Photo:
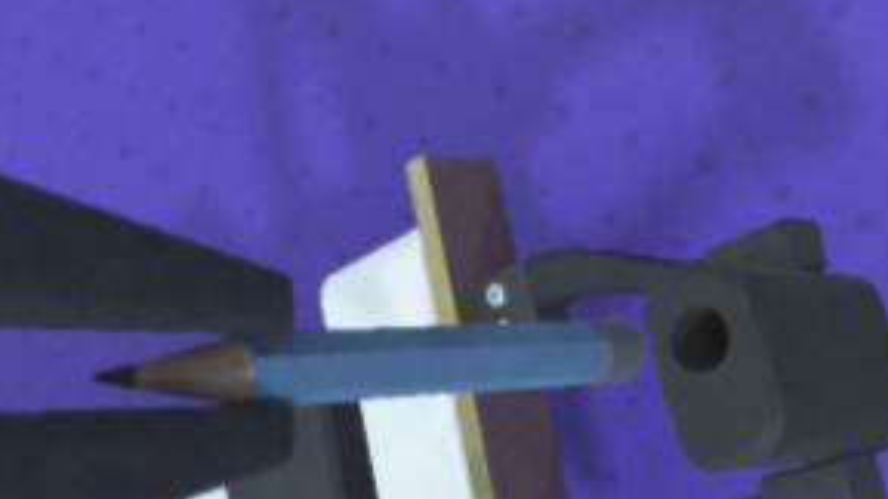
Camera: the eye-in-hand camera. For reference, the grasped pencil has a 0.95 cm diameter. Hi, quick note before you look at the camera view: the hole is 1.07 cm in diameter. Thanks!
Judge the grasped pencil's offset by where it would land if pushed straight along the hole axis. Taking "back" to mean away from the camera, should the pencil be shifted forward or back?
forward

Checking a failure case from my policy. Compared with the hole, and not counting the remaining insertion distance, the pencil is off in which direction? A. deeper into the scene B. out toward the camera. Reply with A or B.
A

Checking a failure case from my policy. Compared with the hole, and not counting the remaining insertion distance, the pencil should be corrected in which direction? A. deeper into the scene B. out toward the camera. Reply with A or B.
B

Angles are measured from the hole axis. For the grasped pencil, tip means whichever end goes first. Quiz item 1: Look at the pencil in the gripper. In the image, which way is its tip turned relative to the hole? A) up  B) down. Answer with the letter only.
A

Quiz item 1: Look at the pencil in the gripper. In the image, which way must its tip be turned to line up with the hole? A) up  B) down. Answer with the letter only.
B

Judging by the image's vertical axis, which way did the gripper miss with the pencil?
Down

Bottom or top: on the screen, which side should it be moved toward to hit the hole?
top
